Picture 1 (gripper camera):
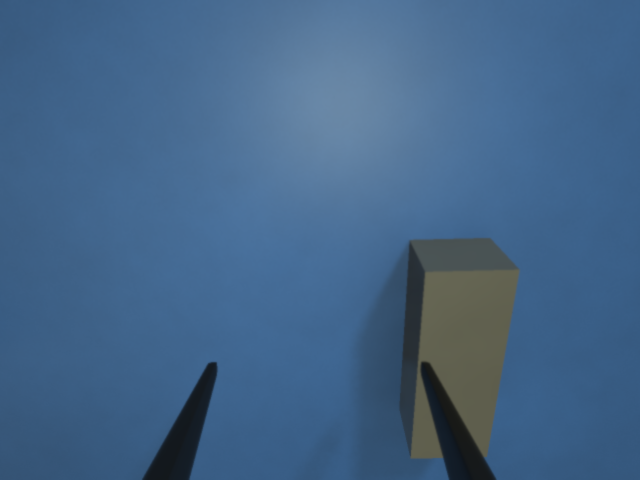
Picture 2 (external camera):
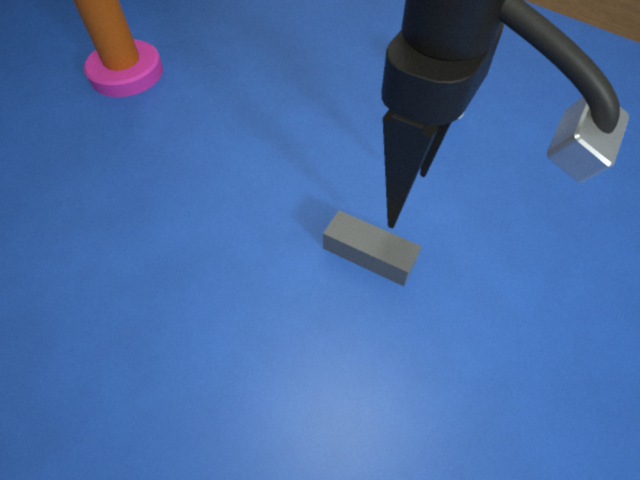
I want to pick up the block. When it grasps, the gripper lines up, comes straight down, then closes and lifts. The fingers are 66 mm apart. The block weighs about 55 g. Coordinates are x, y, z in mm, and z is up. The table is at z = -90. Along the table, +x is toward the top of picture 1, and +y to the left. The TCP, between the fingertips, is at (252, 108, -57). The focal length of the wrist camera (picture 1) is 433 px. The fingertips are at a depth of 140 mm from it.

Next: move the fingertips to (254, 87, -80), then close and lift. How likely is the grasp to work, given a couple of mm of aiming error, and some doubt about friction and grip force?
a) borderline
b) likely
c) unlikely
c

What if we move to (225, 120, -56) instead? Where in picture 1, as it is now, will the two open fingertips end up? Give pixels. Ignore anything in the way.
(189, 431) and (380, 430)

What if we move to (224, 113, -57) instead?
(212, 430) and (401, 430)
